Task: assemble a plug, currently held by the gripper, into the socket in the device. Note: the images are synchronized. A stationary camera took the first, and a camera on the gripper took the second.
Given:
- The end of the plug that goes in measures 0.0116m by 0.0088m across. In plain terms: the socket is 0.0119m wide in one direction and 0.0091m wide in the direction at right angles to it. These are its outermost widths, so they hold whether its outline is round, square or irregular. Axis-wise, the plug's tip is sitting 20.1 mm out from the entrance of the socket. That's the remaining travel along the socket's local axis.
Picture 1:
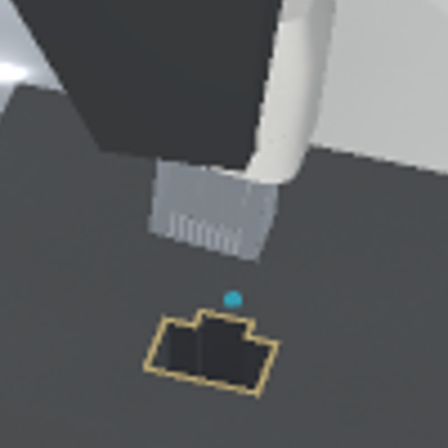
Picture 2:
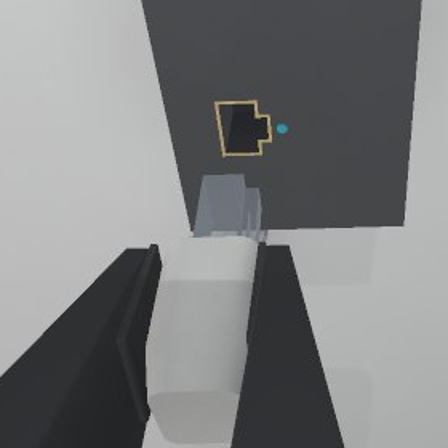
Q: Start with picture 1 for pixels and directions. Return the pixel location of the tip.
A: [211, 226]

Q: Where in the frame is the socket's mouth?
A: [211, 356]

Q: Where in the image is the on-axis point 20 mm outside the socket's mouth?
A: [211, 227]

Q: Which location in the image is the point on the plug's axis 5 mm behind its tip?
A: [215, 193]

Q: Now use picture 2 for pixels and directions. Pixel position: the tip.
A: [227, 197]

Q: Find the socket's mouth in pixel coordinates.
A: [239, 129]

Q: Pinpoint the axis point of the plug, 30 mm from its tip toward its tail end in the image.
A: [207, 364]

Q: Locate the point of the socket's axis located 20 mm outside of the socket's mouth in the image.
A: [228, 197]

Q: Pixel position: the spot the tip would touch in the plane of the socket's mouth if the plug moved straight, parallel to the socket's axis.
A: [239, 129]

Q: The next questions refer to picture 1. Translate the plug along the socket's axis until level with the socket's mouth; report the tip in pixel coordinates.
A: [211, 356]

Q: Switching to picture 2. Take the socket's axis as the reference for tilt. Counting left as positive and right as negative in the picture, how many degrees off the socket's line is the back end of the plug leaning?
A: -2°

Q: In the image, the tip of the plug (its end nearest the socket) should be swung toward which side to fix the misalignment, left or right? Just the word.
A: right

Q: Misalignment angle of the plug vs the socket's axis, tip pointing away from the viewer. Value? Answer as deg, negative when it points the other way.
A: -5

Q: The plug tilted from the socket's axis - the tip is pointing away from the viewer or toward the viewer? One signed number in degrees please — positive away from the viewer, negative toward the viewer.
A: -5
